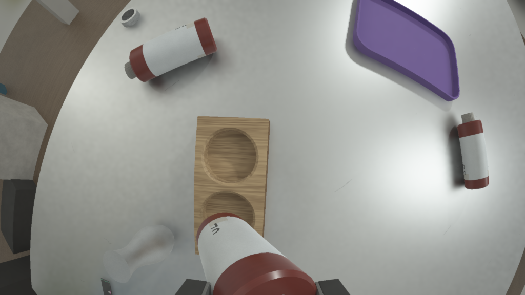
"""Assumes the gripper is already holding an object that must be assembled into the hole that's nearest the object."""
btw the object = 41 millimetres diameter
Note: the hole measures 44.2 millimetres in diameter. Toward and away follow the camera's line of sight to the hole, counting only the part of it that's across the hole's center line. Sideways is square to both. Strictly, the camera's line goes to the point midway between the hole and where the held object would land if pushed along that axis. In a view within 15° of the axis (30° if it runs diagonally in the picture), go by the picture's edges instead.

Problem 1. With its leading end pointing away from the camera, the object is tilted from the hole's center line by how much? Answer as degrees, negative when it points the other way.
12
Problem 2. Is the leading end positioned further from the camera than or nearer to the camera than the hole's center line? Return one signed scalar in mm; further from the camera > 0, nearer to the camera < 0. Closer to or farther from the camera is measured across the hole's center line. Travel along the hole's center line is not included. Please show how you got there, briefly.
Leading end at [223, 237], hole at [226, 218]
Gap along the axis ≈ 23.1 mm
Pushed straight in, it lands at [228, 226]
Its miss has a component of 7.3 px further from the camera
Scale that way ≈ 1.07 px/mm
Offset = 7.3 / 1.07 = 6.8 mm
Final answer: 6.8
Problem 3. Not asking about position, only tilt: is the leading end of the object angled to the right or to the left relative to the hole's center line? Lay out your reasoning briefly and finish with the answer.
Leading end at [223, 237]
50 mm back along its center line: [243, 269]
If it were straight, that would be at [207, 272]
The difference has a component of 31.1 px to the right
At about 1.88 px/mm, that's 31.1 / 1.88 = 16.5 mm
Its tail end leans asin(16.5 / 50) = 19° that way, so its leading end points to the left
Final answer: left
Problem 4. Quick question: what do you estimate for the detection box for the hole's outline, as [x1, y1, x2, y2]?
[202, 192, 252, 241]
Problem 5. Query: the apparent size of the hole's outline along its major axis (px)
52 px
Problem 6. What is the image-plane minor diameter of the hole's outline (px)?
47 px
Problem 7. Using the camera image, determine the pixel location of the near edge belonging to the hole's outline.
[237, 195]
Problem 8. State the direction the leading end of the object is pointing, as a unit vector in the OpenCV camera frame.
[-0.38, 0.04, 0.92]
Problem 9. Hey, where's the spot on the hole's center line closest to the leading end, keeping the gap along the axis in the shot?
[221, 227]
